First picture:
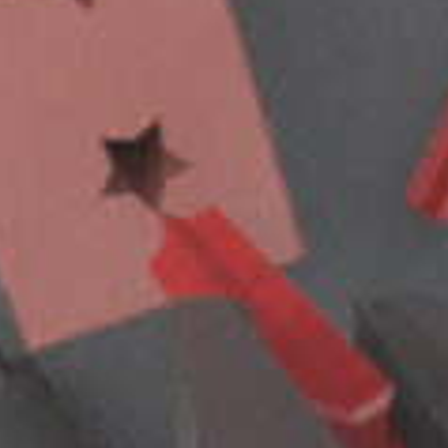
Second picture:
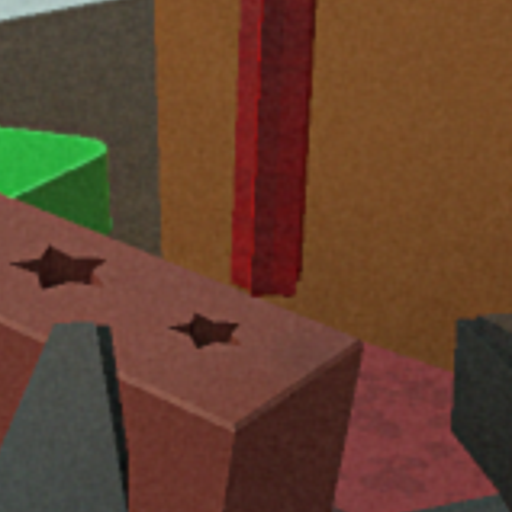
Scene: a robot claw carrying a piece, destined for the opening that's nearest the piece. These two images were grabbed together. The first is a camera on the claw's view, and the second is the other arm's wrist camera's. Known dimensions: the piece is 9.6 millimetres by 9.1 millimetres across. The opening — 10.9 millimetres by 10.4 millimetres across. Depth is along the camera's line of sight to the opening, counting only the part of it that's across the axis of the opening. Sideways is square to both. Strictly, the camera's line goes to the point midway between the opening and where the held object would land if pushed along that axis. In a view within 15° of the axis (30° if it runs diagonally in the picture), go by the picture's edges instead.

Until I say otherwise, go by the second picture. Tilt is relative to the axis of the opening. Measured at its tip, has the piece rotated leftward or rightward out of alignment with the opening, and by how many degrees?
Rightward, 6°

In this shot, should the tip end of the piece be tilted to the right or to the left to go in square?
It should be tilted to the left.

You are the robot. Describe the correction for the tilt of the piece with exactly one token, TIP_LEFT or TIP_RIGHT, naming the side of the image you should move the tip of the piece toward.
TIP_LEFT

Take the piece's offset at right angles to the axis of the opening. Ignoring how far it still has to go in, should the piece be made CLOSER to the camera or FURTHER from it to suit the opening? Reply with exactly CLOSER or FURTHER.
FURTHER

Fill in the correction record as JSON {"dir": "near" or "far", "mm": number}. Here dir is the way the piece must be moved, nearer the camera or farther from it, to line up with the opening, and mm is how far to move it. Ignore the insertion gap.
{"dir": "far", "mm": 1.9}

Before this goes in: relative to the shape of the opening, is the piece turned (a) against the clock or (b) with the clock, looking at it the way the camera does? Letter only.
b

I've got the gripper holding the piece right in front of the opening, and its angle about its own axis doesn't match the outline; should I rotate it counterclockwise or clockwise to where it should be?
Rotate it 13° counterclockwise.

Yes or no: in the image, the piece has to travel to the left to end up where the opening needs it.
Yes

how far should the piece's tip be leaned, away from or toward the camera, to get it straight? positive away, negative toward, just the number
+6°

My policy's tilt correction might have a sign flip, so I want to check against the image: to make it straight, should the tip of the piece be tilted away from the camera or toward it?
The tip should be tilted away from the camera.
